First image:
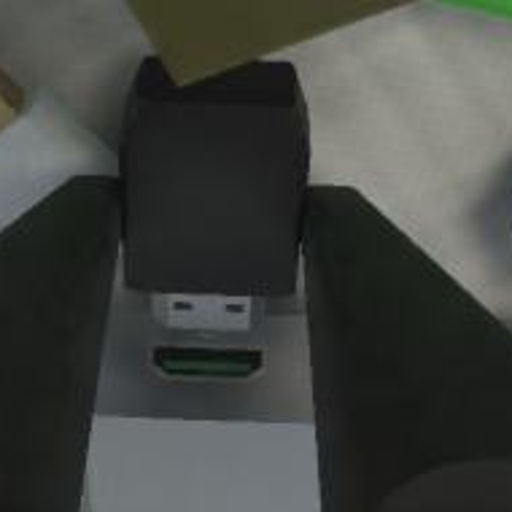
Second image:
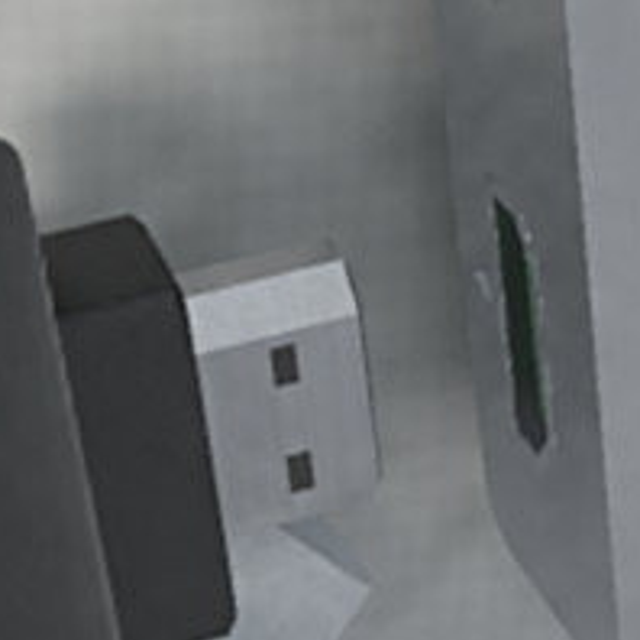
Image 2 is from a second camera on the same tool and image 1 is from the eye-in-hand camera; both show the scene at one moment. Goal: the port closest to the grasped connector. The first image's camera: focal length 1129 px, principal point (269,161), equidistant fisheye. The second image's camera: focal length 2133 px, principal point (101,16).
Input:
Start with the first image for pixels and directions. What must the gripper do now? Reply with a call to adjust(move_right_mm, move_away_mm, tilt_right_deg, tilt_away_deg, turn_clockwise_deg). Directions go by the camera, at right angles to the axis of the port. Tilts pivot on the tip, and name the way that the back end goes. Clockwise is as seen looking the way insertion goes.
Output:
adjust(0.0, 0.0, 0, 0, 0)
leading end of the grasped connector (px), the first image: (209,316)
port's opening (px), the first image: (207,362)
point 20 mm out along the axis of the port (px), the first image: (211,254)
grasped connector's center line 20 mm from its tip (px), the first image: (213,197)
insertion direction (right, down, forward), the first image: [-0.06, 0.76, 0.65]
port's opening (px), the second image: (523,334)
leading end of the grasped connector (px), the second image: (359,376)
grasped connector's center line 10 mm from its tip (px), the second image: (171,425)
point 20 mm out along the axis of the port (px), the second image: (151,429)
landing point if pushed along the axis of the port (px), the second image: (523,334)
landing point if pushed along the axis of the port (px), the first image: (207,362)
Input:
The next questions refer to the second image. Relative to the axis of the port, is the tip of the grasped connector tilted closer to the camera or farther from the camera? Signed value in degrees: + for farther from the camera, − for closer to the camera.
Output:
0
